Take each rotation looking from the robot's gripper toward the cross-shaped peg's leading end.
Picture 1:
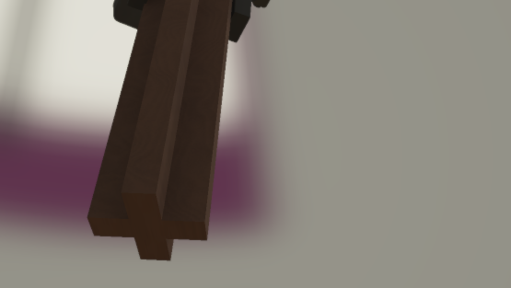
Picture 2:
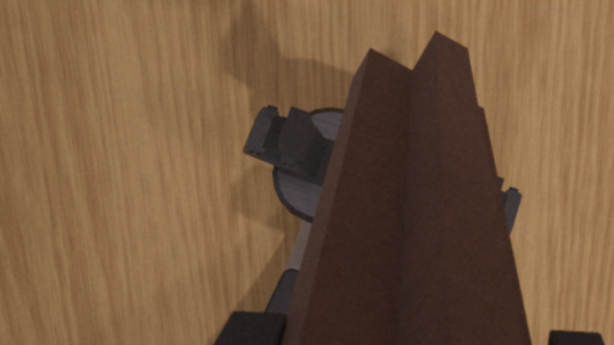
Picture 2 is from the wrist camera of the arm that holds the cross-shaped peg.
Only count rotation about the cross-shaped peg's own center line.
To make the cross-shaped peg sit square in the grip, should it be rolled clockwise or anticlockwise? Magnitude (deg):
25.5° anticlockwise
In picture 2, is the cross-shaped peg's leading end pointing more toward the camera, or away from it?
Away
